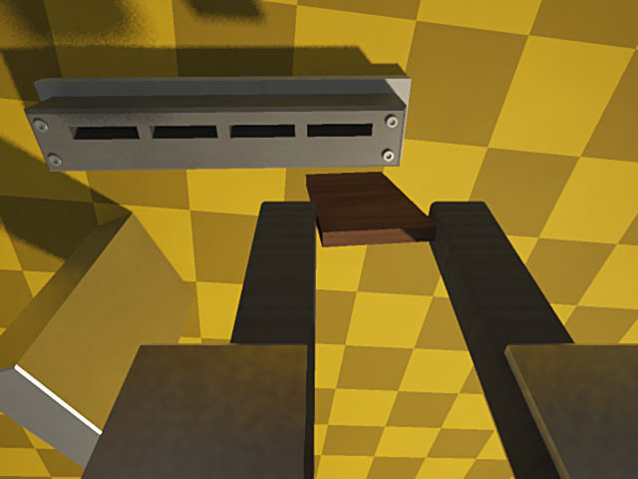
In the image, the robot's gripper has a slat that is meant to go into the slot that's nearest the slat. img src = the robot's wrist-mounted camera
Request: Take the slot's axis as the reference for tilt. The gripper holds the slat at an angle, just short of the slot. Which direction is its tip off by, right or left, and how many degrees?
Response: Left, 6 degrees

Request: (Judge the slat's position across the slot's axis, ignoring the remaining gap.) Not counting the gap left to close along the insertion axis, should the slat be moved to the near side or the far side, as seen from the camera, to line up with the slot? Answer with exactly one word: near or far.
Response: near

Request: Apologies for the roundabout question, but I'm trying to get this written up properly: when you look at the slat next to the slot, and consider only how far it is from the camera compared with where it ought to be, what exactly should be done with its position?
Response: Move it closer to the camera

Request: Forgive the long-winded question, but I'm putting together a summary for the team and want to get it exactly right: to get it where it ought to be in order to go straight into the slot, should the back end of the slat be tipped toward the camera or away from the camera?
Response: Away

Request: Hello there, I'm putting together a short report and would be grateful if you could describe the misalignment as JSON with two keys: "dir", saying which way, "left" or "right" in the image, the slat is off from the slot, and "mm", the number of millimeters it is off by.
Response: {"dir": "left", "mm": 2.4}

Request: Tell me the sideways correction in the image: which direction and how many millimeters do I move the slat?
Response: Right, 2.4 mm
